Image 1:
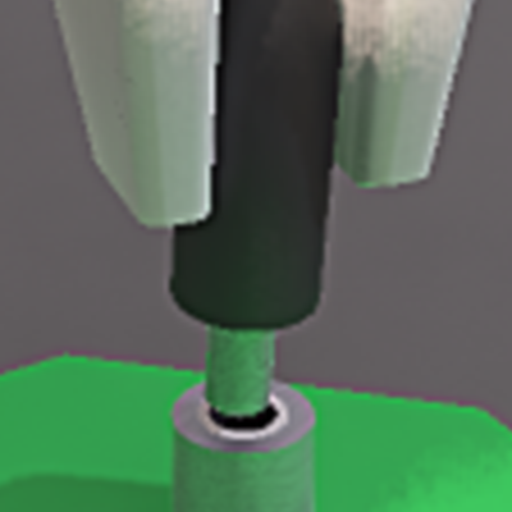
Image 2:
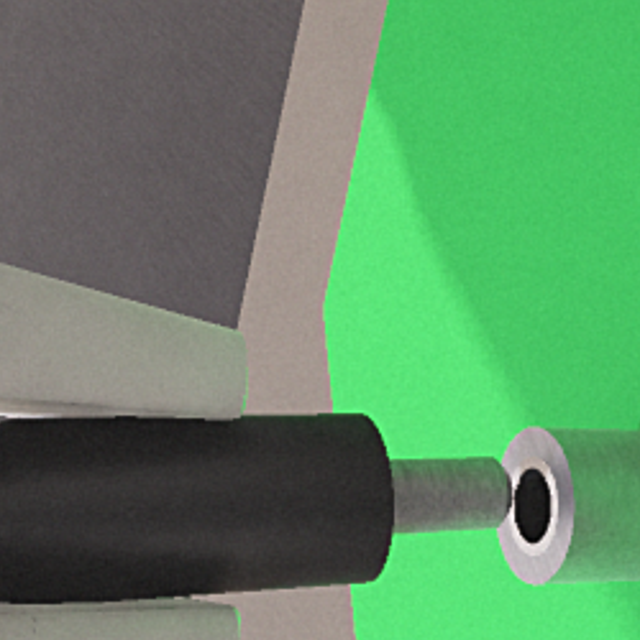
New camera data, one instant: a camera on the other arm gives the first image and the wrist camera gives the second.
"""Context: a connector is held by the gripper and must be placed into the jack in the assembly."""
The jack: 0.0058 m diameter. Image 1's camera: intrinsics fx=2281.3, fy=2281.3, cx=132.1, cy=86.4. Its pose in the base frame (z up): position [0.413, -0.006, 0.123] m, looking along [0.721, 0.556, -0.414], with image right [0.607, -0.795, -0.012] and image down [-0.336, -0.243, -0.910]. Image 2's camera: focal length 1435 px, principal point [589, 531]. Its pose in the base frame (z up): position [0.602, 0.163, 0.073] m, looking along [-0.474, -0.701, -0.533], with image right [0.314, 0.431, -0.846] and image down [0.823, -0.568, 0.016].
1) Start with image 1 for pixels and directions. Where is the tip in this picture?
[236, 403]

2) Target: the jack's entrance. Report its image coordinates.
[243, 413]

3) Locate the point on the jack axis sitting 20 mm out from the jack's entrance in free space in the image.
[245, 201]

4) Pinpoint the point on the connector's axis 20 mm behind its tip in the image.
[252, 193]

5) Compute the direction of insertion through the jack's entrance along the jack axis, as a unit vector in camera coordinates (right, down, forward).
[0.01, 0.91, 0.41]

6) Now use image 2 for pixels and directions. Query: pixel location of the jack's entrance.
[532, 505]

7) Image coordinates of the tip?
[501, 492]

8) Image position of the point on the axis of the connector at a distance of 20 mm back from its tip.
[238, 503]

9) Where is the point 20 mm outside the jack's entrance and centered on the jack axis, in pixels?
[277, 507]

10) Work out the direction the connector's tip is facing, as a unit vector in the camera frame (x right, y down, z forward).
[0.87, -0.05, 0.48]

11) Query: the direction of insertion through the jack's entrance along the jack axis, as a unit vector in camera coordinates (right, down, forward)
[0.85, -0.02, 0.53]

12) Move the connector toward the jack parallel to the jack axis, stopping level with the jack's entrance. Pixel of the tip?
[524, 492]

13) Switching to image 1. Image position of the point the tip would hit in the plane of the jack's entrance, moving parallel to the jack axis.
[236, 423]

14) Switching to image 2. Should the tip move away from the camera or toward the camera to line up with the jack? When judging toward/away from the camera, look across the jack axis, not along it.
Toward

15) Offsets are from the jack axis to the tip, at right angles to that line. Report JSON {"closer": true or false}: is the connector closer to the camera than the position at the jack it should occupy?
{"closer": false}

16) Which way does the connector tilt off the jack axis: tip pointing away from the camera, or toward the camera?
Toward

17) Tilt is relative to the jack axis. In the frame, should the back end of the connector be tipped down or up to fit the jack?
up

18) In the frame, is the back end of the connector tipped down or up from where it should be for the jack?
down

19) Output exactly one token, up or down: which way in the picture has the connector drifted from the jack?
up

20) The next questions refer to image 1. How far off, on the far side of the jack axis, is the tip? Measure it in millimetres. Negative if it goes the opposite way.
-2
